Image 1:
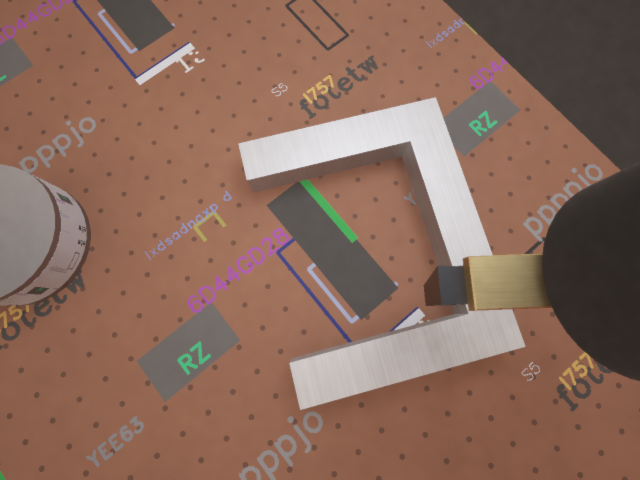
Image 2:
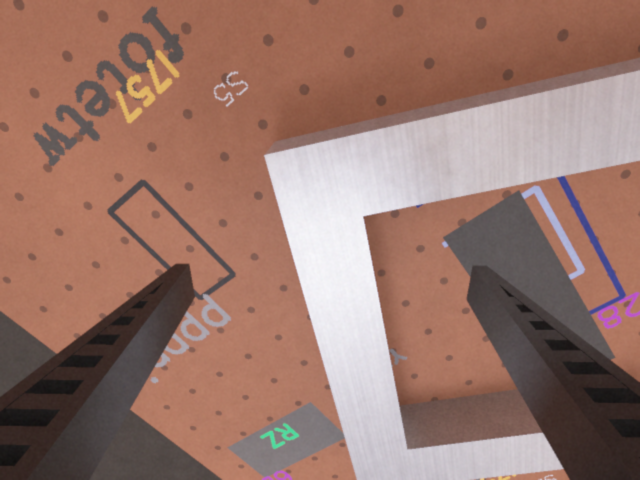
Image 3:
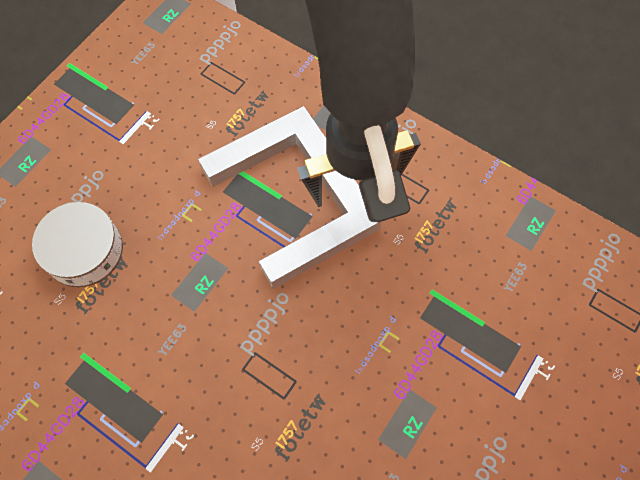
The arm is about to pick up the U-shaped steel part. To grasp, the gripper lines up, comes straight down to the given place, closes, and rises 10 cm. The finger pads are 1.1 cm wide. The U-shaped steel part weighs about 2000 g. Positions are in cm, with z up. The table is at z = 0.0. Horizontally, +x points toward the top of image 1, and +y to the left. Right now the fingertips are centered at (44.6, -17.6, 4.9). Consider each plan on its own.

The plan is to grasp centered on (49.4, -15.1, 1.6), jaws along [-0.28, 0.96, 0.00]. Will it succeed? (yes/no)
no

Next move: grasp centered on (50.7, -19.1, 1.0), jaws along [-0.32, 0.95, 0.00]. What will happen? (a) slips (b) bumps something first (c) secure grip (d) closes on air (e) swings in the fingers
b
